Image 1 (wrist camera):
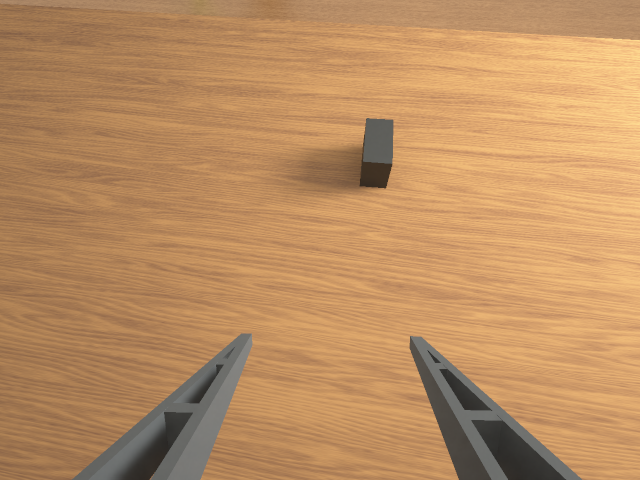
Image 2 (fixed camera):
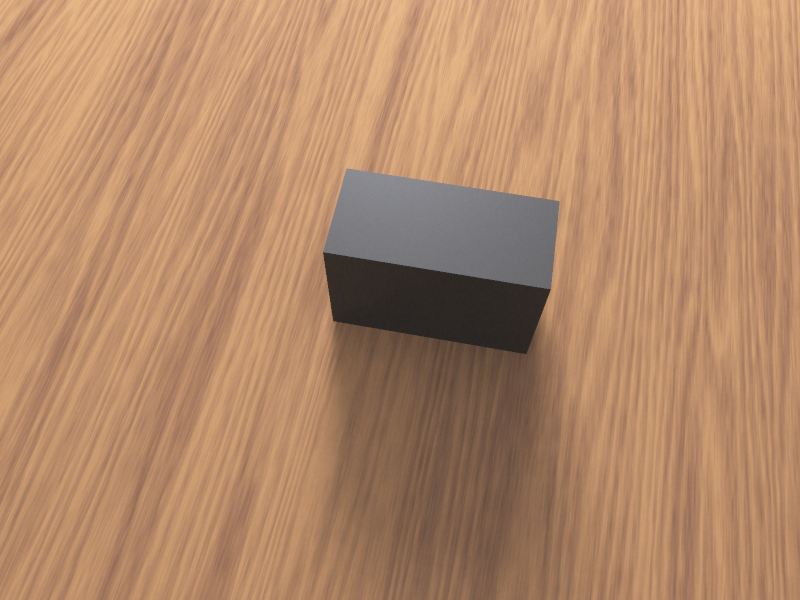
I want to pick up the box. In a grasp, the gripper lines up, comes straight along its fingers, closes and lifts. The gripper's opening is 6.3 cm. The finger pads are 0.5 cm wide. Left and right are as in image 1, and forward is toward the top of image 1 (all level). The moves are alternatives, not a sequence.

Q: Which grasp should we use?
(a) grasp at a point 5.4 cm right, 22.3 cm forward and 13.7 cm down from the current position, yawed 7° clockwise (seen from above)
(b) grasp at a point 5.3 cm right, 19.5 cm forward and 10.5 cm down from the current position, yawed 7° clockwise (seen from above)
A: (a)

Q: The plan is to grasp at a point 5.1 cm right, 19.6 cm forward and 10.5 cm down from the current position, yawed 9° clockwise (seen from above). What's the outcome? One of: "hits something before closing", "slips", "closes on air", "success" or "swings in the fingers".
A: closes on air

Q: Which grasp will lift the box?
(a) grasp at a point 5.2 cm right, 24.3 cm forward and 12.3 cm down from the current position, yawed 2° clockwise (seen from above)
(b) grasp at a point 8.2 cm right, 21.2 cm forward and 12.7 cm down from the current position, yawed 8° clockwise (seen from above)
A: (a)
